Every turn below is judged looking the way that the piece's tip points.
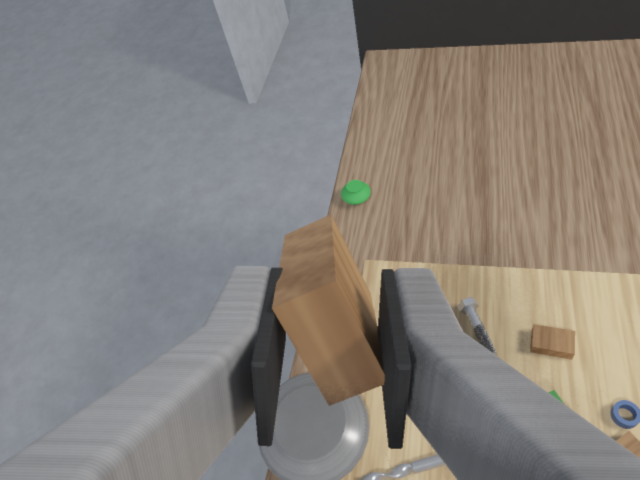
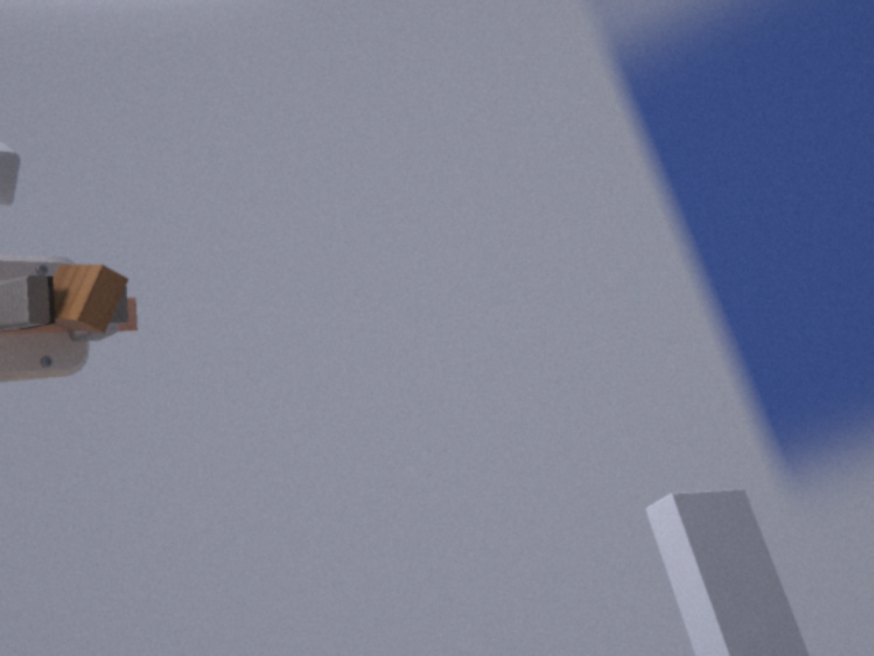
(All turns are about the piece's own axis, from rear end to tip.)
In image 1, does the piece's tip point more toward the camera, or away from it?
away
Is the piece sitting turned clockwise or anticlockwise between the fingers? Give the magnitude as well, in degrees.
26° anticlockwise
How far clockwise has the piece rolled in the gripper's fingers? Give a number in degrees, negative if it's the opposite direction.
-26
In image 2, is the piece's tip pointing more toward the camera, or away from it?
toward
